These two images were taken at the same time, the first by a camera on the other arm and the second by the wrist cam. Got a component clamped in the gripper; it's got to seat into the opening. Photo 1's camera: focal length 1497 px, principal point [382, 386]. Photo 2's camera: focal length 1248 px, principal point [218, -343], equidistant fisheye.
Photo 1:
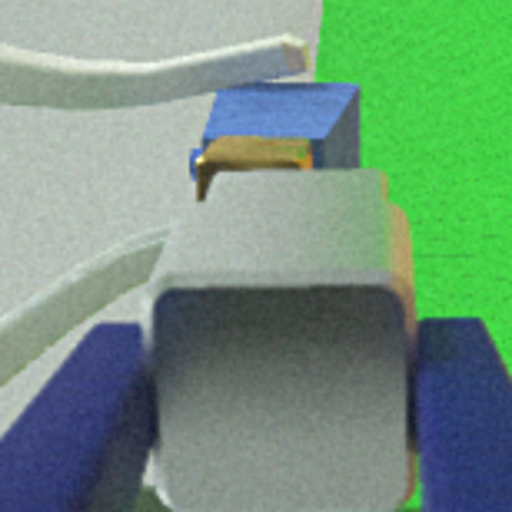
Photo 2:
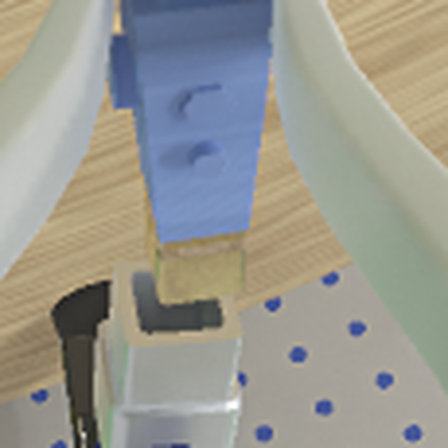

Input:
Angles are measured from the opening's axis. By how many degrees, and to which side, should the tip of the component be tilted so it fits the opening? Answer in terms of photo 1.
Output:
3° to the right
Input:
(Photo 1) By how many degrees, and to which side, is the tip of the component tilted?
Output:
3° to the left
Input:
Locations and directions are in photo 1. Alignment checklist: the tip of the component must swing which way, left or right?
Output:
right
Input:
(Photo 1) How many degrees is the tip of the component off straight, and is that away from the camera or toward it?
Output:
5°, toward the camera
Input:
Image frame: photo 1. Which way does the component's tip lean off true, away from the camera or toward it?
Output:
Toward
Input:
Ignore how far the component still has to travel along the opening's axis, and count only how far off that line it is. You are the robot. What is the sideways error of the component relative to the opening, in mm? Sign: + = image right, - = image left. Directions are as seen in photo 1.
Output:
-5.2 mm
